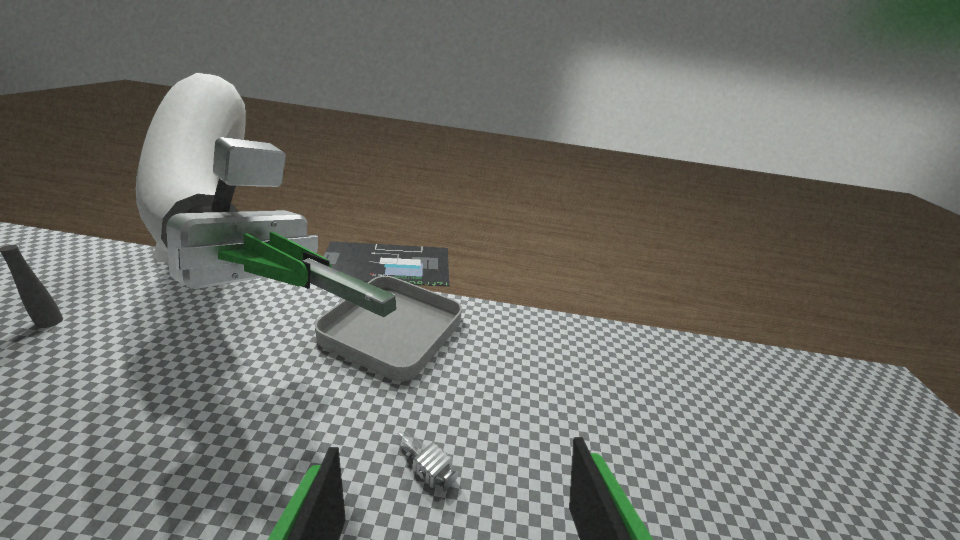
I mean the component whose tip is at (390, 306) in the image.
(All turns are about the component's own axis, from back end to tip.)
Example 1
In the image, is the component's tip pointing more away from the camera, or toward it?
toward

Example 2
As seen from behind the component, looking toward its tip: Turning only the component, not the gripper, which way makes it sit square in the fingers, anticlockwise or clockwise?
anticlockwise
